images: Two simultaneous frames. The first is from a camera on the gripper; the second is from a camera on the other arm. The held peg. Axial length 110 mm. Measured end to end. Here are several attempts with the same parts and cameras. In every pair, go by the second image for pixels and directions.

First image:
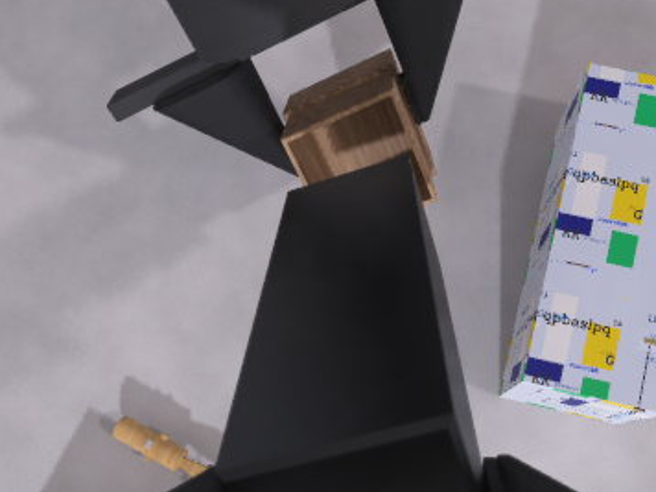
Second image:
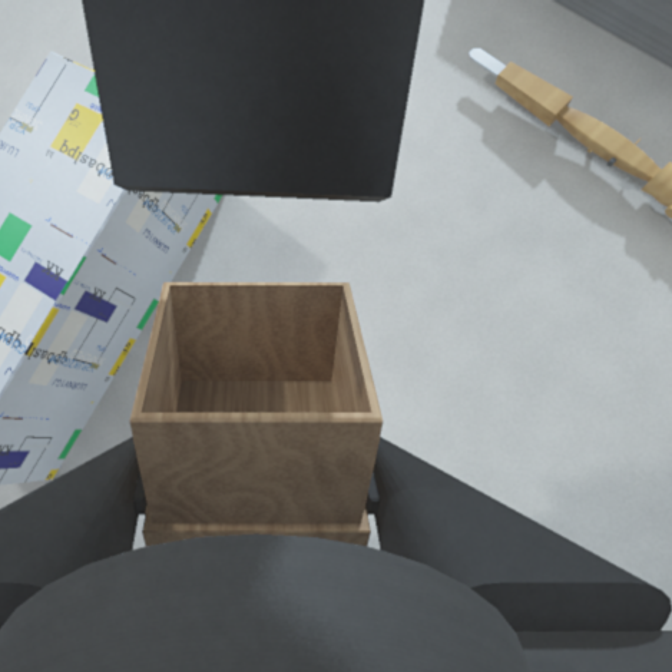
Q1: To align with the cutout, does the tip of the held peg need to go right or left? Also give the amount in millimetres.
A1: Left, 1 mm
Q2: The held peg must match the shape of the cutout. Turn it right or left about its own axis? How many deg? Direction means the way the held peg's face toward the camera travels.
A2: Right, 6°
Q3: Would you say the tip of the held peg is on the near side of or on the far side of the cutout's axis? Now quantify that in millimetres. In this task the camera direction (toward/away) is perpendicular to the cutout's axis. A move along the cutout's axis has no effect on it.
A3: Far side, 6 mm
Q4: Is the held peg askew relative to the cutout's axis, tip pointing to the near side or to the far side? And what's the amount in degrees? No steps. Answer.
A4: 0°
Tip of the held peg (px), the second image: (263, 151)
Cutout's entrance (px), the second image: (256, 339)
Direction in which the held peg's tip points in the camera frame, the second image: [0.00, 0.77, 0.63]

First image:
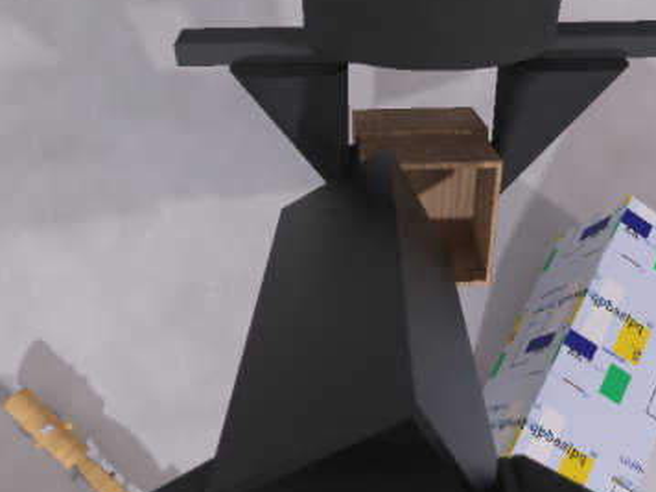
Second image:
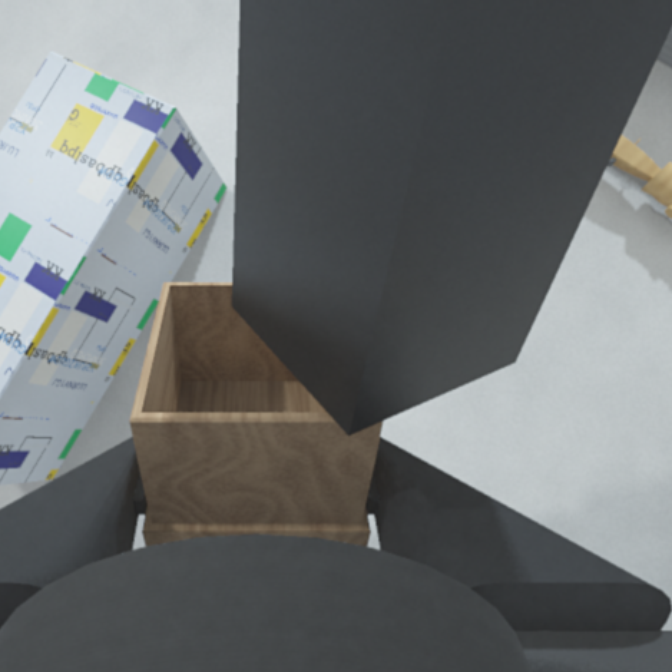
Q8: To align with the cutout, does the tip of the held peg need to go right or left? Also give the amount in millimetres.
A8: Left, 18 mm
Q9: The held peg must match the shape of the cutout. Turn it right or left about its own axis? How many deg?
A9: Left, 30°
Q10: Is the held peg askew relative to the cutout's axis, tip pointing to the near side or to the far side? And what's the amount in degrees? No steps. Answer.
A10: Near side, 1°
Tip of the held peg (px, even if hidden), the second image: (365, 339)
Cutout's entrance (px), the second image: (256, 339)
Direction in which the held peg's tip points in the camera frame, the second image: [-0.05, 0.78, 0.63]
